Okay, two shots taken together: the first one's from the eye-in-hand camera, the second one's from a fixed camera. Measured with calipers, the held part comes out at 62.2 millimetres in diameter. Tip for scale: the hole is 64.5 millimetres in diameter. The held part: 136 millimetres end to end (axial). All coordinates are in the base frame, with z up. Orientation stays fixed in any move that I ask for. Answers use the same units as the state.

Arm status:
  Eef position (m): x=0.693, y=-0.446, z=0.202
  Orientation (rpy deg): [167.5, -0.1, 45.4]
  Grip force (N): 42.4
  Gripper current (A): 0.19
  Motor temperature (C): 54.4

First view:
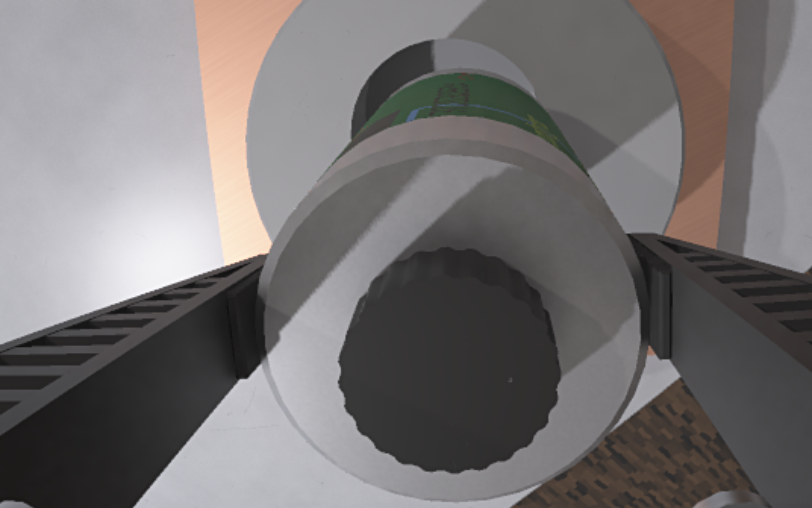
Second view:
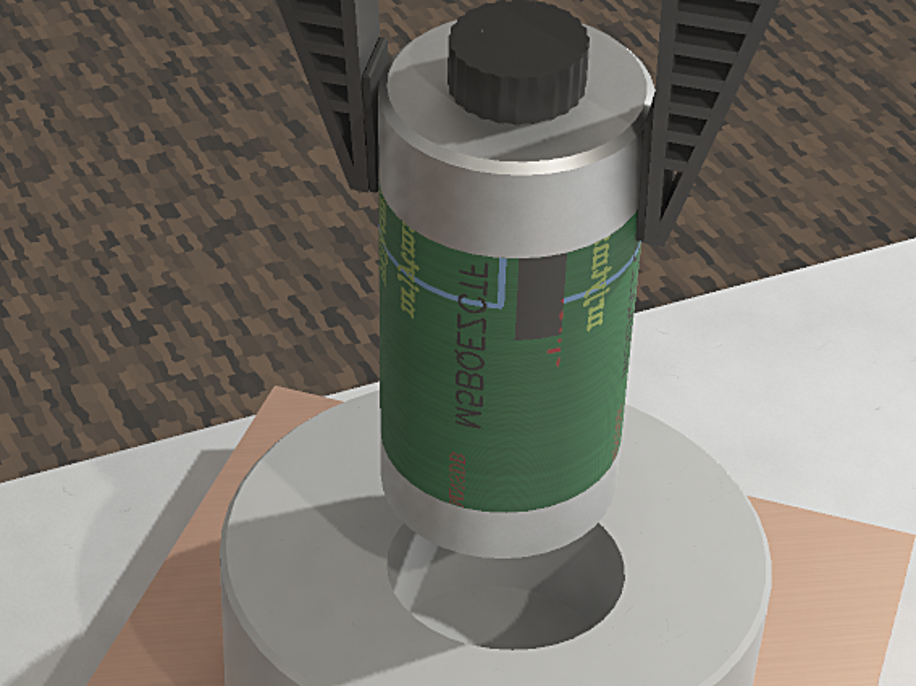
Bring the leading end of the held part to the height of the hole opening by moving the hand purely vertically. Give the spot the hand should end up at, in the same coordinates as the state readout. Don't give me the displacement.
x=0.693, y=-0.446, z=0.176
